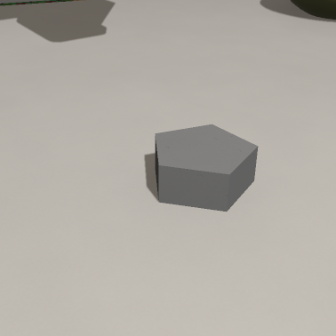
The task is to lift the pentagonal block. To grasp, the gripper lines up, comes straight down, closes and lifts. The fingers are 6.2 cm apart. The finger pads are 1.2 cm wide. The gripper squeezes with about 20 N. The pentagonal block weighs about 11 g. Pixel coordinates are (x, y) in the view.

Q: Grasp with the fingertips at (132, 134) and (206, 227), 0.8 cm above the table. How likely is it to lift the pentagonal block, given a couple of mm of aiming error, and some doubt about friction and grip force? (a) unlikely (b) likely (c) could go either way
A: c
